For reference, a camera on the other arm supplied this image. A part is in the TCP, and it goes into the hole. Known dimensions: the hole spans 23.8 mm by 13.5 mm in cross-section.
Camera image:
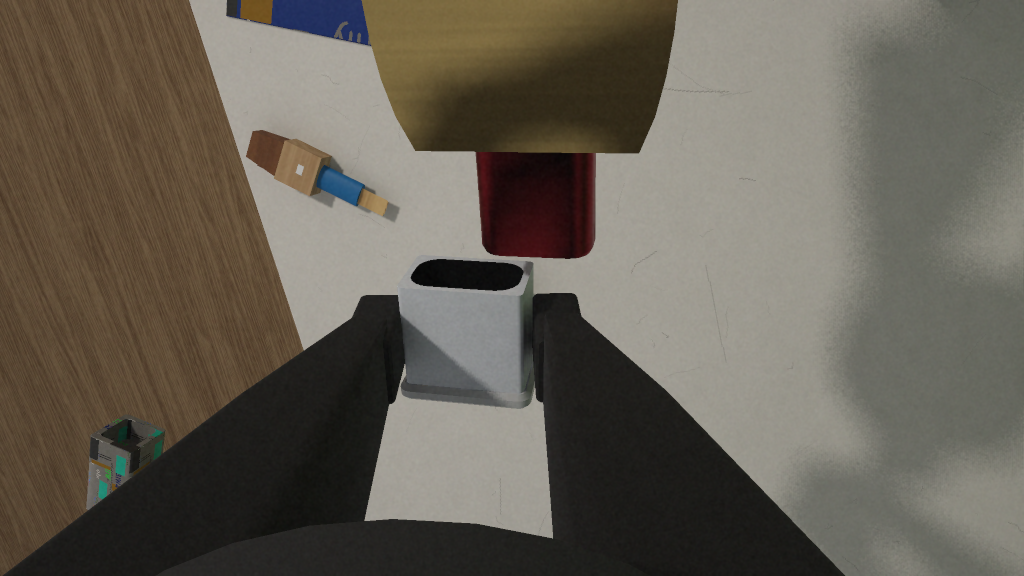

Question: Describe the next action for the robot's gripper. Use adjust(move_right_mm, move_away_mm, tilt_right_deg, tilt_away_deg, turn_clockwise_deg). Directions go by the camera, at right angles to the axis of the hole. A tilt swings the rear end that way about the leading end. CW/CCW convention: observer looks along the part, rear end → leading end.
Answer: adjust(-15.2, 3.5, 2, 0, -2)
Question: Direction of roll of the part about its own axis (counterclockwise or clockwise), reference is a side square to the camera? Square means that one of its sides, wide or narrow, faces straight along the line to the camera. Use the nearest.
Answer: clockwise
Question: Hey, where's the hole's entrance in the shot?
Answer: (467, 274)
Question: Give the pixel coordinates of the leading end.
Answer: (538, 245)
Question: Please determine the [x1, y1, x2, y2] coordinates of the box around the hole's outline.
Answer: [410, 259, 523, 290]
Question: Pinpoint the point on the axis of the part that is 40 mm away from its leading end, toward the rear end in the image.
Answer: (532, 41)
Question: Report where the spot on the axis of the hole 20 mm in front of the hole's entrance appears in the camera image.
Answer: (462, 185)
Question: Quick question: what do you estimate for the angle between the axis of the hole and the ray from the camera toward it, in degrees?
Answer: 64 degrees
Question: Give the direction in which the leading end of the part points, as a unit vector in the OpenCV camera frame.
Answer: [0.05, 0.89, 0.46]
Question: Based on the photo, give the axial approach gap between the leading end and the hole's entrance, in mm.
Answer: 7.9 mm
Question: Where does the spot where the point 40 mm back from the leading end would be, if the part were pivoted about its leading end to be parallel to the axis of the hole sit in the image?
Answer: (539, 41)
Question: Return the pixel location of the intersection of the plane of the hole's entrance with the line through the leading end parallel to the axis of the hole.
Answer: (538, 279)
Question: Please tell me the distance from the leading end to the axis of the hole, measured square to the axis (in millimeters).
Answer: 15.6 mm
